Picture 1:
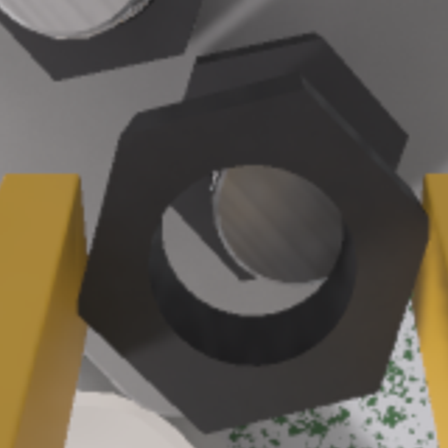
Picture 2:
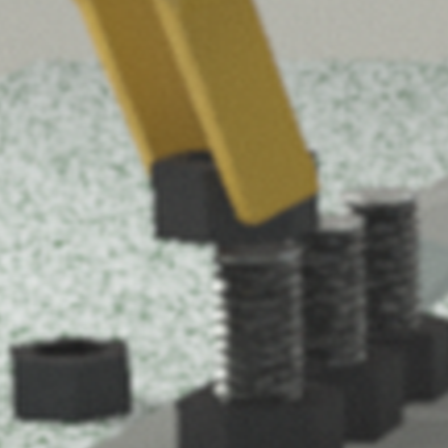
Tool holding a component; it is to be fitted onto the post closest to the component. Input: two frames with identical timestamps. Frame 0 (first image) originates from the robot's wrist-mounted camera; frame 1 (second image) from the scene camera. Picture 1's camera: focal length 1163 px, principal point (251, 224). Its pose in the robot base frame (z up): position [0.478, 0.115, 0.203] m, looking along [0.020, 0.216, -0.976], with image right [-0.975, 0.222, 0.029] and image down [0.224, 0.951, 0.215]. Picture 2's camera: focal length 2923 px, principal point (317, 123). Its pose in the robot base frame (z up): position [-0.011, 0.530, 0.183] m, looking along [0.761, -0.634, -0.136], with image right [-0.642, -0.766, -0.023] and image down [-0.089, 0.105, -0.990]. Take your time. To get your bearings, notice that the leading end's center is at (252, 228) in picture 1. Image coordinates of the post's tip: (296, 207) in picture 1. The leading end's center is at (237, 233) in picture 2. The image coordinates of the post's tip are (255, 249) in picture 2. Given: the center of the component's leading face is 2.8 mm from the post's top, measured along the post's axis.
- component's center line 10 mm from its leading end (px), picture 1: (252, 250)
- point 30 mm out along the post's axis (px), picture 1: (319, 274)
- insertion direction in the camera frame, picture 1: [-0.03, -0.21, 0.98]
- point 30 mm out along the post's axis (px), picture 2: (252, 111)
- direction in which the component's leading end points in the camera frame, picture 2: [0.05, 0.99, 0.12]
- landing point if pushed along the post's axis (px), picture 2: (238, 246)
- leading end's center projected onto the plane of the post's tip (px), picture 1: (251, 223)
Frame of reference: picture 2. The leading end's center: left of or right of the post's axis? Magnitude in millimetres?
3.8 mm left
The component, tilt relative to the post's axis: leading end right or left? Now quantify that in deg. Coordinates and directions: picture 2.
1.4 degrees right
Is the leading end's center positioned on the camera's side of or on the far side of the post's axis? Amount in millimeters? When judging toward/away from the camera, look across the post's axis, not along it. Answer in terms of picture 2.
3.9 mm to the far side
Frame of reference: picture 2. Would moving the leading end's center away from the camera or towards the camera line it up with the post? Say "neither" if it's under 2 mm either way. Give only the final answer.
towards
